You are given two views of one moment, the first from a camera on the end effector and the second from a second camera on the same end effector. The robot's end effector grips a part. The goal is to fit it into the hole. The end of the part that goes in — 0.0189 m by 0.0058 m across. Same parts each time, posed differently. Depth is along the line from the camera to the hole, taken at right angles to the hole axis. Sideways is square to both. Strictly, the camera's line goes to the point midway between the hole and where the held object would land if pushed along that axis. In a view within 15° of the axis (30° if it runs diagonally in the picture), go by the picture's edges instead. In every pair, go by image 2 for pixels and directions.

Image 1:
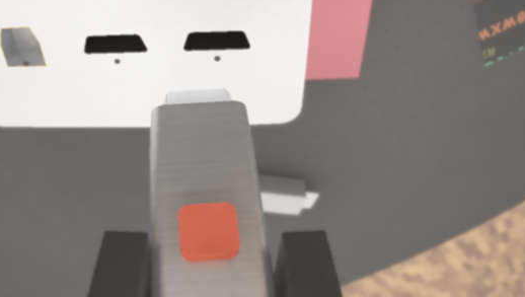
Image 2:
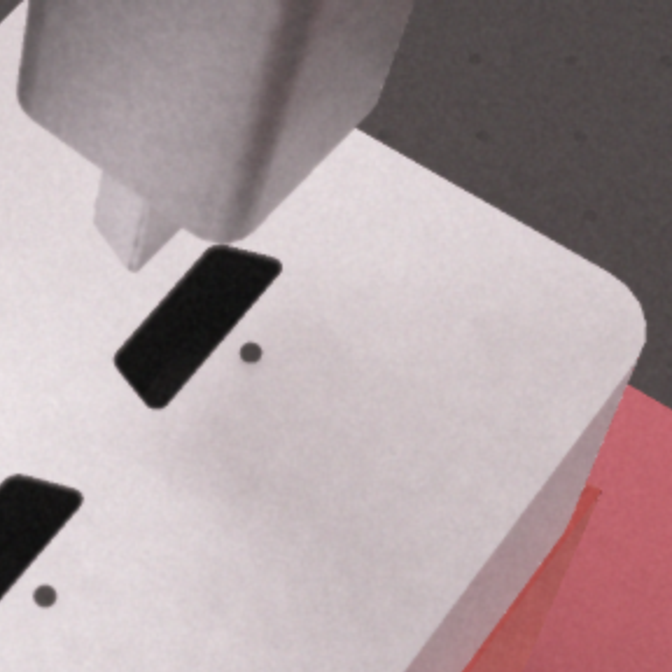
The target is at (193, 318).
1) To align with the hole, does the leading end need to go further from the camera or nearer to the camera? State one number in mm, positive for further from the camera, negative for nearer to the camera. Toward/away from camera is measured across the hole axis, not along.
4.5

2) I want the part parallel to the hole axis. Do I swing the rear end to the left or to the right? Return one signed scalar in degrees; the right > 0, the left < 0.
-7

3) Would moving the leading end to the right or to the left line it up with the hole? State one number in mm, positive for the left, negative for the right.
-2.2
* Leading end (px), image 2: (175, 187)
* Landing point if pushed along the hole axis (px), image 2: (165, 359)

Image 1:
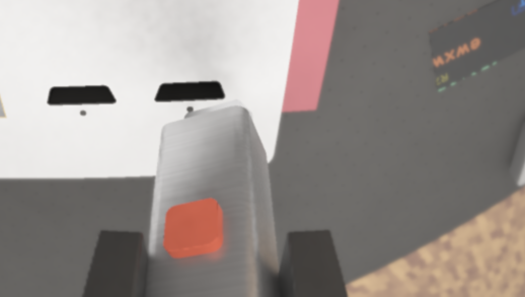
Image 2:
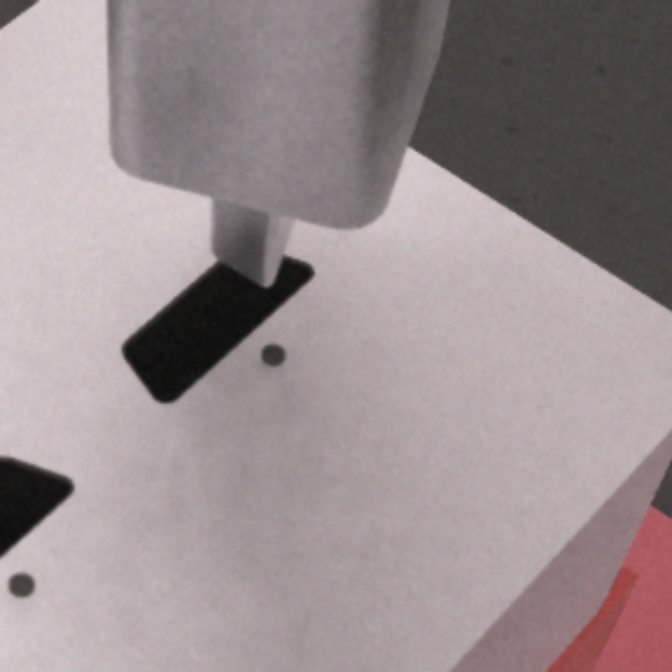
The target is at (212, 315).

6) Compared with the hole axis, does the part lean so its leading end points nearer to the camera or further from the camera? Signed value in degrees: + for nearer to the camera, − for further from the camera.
-6

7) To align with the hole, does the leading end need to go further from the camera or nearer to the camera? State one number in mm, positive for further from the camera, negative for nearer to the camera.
-5.0

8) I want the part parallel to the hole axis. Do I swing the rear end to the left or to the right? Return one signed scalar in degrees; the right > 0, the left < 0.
3

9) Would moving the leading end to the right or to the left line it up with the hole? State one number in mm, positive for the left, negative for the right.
2.9
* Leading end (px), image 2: (269, 191)
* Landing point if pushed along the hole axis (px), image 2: (254, 276)

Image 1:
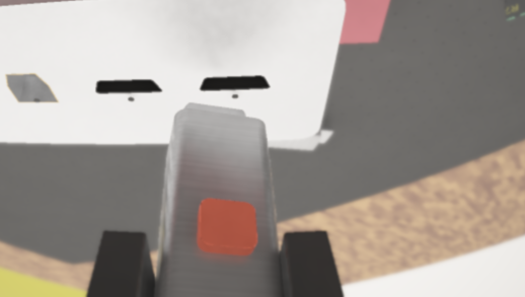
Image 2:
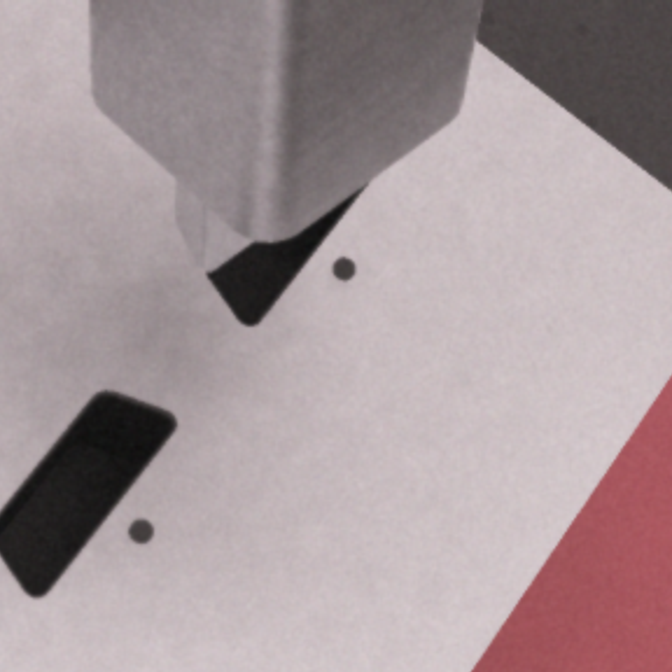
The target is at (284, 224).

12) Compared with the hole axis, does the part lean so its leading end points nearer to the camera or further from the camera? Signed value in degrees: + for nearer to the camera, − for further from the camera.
4

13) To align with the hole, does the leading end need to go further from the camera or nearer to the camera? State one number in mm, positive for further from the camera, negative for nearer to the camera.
5.1

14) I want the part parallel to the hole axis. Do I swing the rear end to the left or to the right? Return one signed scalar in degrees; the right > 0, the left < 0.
16

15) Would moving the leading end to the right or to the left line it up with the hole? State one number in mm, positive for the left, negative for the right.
-2.5
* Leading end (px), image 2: (268, 192)
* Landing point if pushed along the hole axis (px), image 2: (232, 254)

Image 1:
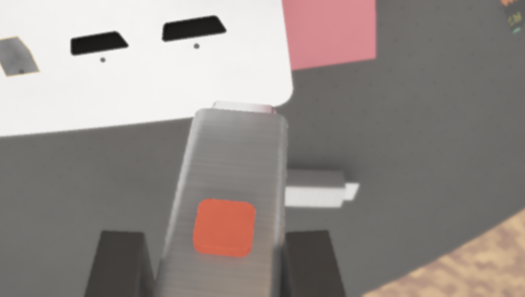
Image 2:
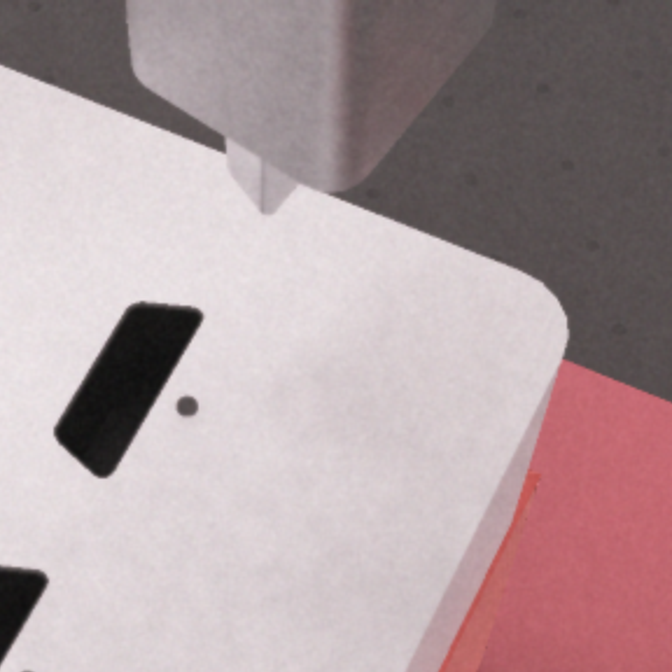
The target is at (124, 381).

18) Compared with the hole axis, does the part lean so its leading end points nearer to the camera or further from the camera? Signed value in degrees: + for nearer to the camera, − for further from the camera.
-5

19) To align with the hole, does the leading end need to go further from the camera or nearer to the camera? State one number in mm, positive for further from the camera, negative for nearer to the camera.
-7.6

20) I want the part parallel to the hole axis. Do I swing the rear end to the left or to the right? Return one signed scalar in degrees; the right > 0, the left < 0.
2

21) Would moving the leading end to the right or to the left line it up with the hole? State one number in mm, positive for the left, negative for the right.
15.0
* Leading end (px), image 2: (309, 121)
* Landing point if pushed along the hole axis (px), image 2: (291, 314)

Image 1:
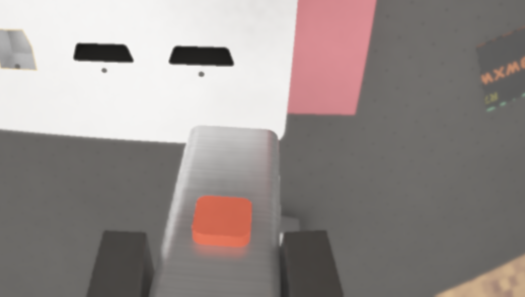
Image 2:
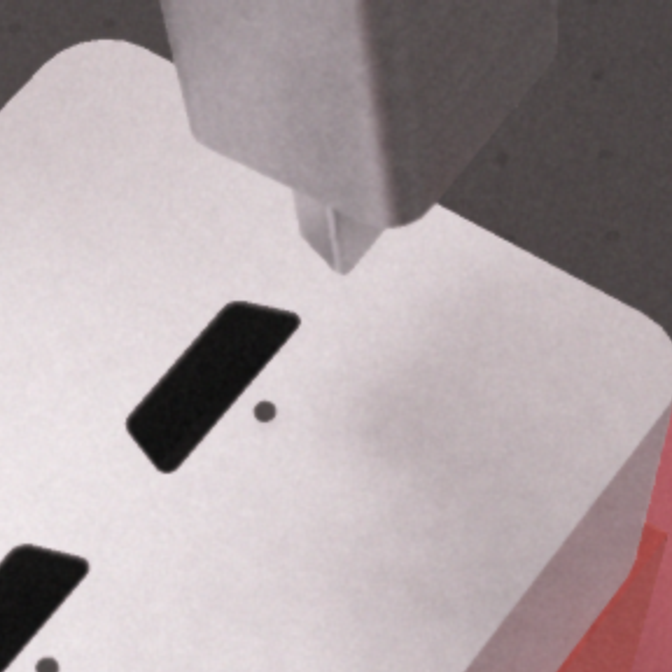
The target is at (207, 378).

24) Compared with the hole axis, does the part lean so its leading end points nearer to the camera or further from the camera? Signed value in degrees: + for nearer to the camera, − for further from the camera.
1

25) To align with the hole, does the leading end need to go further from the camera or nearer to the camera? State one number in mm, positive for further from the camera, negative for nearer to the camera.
-2.0

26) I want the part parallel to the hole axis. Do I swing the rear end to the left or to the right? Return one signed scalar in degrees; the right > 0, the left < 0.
5

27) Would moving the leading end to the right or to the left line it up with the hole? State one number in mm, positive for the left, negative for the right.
15.3
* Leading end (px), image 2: (383, 183)
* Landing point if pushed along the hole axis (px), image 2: (380, 349)

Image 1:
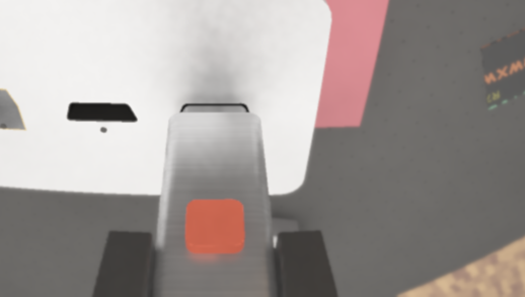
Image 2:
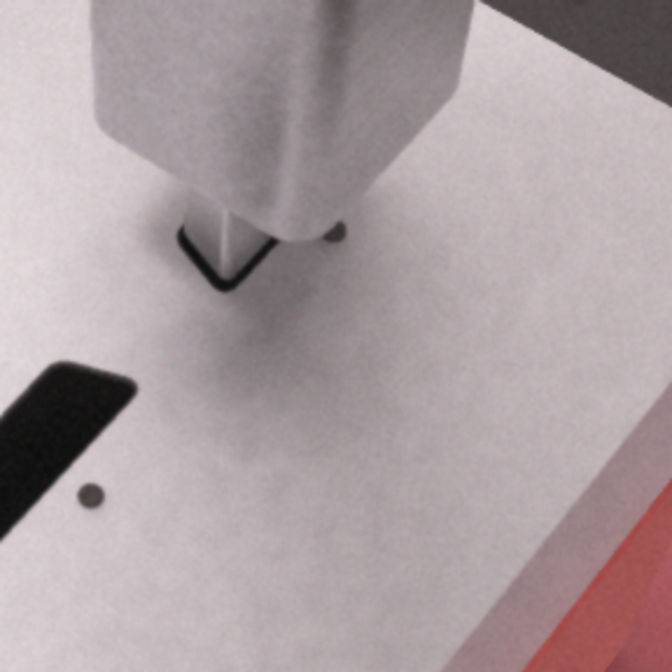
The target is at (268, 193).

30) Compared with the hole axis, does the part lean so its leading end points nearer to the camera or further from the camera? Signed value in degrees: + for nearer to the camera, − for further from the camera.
0

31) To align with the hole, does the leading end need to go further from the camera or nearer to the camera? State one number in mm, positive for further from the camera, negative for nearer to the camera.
0.0

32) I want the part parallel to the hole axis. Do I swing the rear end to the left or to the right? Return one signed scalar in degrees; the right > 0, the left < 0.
0

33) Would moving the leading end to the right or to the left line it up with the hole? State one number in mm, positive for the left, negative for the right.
0.0
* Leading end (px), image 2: (268, 192)
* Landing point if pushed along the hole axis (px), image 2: (268, 193)
